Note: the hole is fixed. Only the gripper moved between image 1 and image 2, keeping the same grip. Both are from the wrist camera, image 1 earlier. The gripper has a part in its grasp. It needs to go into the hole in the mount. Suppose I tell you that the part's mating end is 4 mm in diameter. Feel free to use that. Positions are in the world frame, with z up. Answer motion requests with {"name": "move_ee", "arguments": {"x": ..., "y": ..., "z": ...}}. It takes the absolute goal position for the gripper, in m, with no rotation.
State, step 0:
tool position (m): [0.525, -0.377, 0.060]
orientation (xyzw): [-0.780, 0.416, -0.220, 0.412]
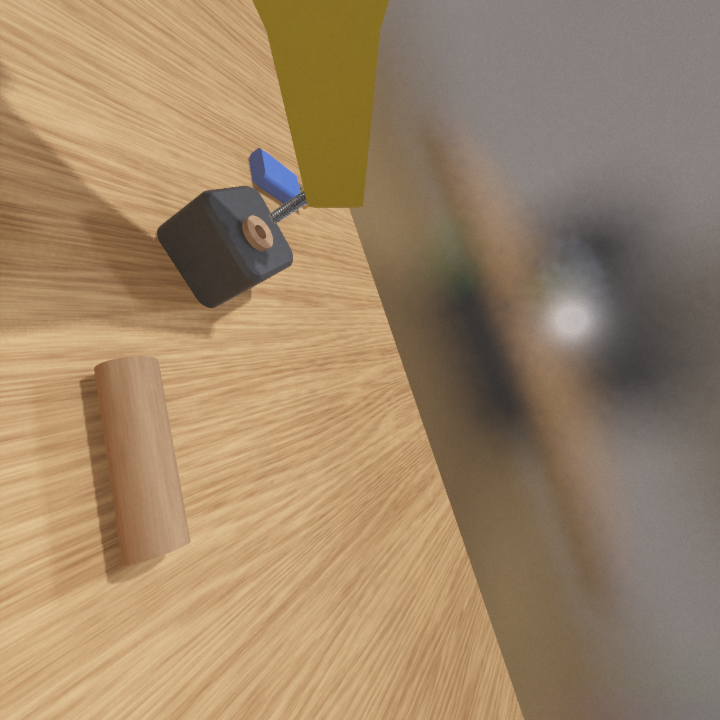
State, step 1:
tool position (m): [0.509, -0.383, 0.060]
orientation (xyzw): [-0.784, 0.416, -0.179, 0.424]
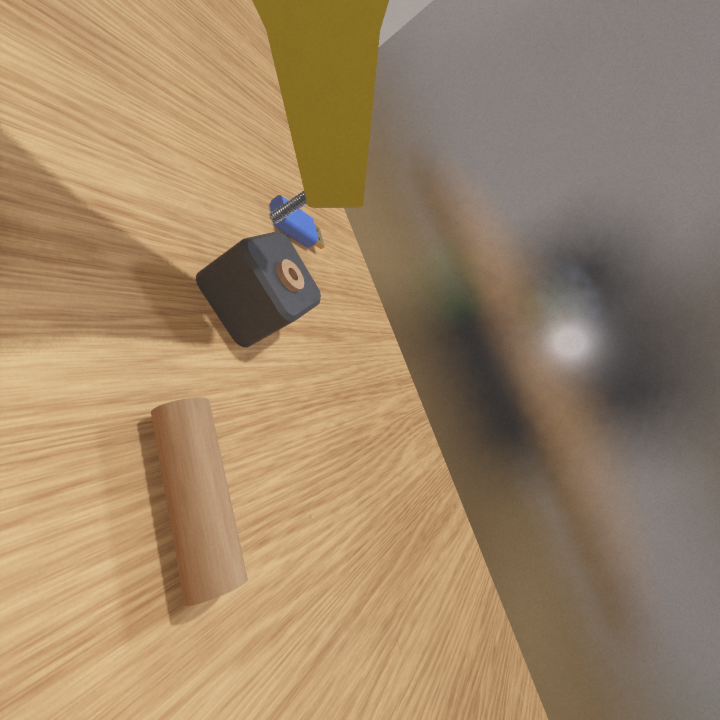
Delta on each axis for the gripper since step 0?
[-0.016, -0.006, 0.000]
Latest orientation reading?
[-0.784, 0.416, -0.179, 0.424]
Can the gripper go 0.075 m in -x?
{"name": "move_ee", "arguments": {"x": 0.434, "y": -0.383, "z": 0.060}}
